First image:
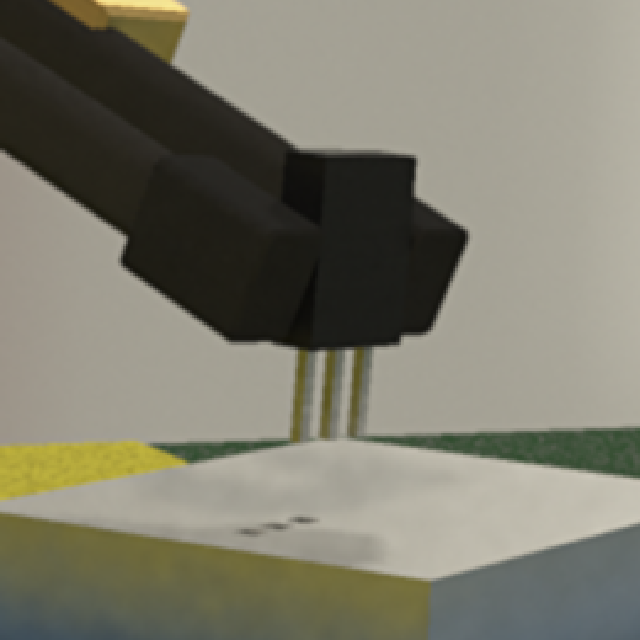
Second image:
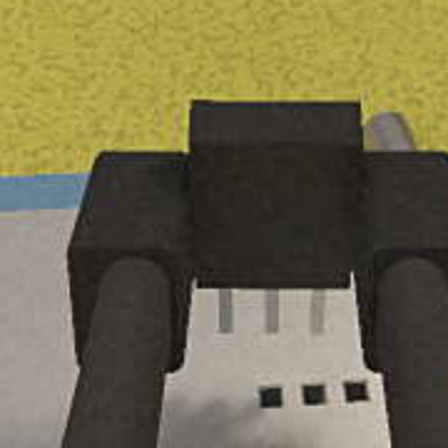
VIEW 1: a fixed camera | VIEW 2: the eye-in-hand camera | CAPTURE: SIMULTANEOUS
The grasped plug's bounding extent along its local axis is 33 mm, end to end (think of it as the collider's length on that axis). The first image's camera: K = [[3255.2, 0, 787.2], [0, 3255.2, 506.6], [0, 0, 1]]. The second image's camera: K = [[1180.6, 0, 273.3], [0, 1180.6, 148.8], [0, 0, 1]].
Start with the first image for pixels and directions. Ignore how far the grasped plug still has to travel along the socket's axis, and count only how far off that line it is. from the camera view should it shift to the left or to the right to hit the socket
to the left
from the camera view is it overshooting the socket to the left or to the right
to the right
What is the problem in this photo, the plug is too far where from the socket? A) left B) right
B
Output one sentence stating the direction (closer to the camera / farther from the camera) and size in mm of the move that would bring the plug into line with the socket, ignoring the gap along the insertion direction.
Move it 3 mm closer to the camera.
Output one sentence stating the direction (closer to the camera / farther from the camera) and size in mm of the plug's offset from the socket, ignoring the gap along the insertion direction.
The plug is 3 mm farther from the camera.
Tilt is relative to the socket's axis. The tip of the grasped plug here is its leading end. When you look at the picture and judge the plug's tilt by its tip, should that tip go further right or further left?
The tip should go further right.
